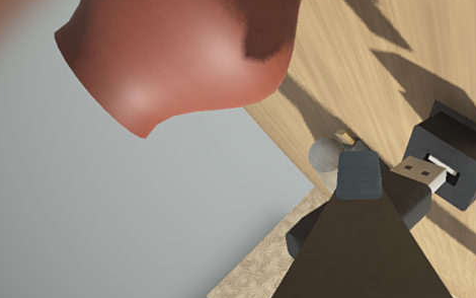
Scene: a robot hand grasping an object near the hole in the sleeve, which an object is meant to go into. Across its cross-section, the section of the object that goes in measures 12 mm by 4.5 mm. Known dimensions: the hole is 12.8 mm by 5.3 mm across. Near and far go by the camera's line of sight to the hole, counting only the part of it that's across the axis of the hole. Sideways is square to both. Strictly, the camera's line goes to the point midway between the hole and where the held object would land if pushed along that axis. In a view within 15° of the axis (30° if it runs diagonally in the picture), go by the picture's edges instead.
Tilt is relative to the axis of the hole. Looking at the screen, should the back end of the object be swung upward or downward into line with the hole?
upward
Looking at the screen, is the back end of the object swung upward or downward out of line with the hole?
downward
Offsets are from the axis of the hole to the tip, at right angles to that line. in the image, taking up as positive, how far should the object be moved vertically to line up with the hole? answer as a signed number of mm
-2.4 mm
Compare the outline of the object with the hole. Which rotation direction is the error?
Counterclockwise
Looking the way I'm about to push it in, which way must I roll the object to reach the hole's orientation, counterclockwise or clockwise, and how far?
Clockwise, 16°.
